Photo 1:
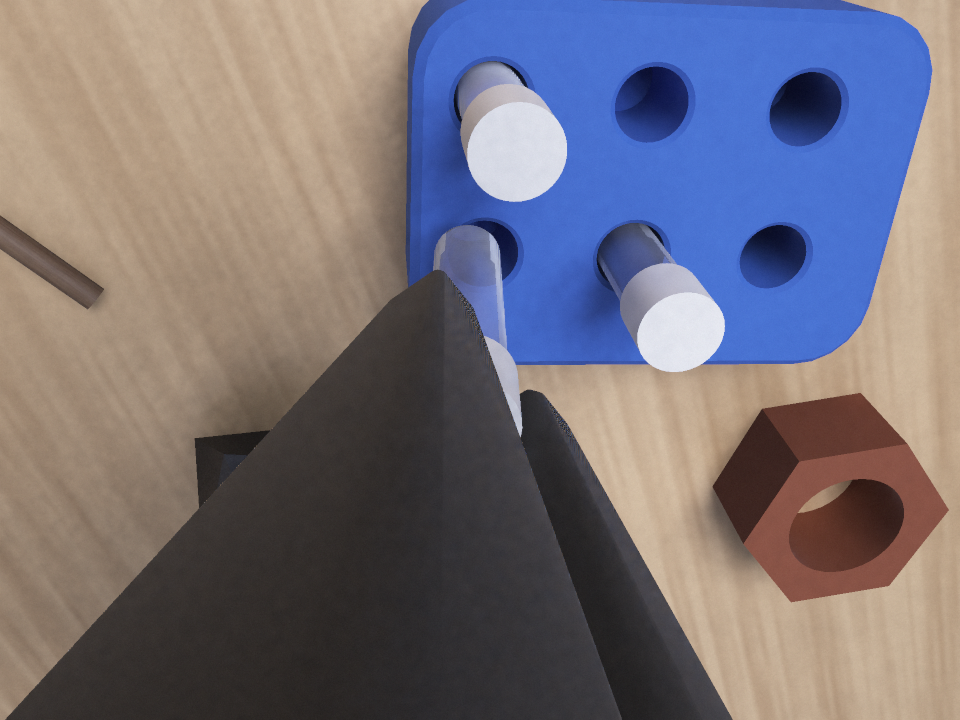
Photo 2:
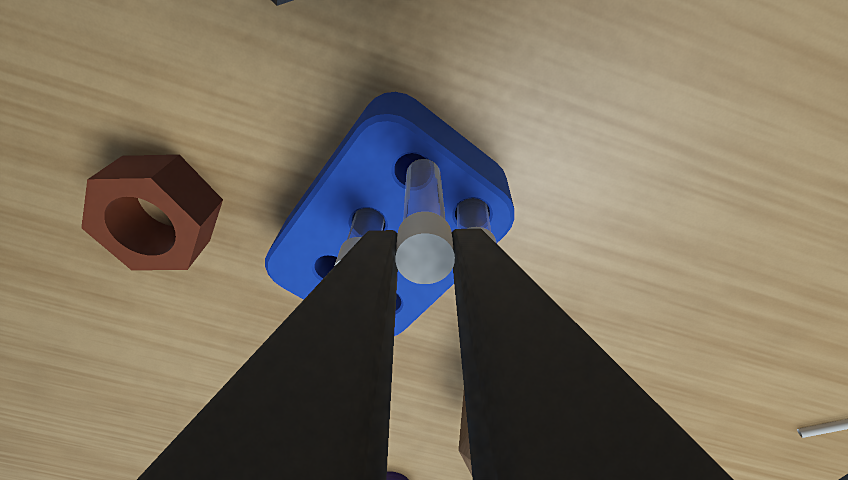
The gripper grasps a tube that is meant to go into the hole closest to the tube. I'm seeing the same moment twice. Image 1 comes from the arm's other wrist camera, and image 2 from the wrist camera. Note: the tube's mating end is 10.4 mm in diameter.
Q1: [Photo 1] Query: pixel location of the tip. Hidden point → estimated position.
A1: (467, 253)
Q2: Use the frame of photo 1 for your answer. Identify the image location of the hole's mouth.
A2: (483, 256)
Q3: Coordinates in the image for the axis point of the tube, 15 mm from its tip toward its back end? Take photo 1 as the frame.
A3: (466, 293)
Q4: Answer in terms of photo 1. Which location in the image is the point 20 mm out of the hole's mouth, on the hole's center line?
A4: (497, 308)
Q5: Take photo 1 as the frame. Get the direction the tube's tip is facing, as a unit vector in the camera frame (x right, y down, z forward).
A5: [-0.01, -0.48, 0.87]
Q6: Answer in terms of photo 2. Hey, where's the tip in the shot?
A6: (423, 174)
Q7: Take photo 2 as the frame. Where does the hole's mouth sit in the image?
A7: (412, 171)
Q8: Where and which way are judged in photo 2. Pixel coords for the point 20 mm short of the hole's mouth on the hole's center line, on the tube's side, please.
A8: (408, 202)
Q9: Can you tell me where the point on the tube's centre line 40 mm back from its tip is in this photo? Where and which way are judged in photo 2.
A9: (424, 237)
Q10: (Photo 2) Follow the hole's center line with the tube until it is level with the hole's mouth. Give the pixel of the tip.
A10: (424, 168)
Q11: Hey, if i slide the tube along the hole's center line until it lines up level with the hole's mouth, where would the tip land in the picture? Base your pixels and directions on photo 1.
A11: (465, 243)
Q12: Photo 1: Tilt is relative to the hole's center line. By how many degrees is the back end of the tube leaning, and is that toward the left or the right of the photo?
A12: 5°, toward the left.
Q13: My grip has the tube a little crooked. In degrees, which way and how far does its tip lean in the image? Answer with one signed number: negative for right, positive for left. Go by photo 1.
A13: -5°
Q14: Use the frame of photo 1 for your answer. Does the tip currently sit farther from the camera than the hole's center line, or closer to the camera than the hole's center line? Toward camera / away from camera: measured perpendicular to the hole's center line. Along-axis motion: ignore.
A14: Closer
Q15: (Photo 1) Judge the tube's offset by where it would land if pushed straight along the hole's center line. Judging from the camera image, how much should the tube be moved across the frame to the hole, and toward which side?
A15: 2.5 mm toward the right
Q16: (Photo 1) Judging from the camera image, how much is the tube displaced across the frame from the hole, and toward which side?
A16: 2.5 mm toward the left
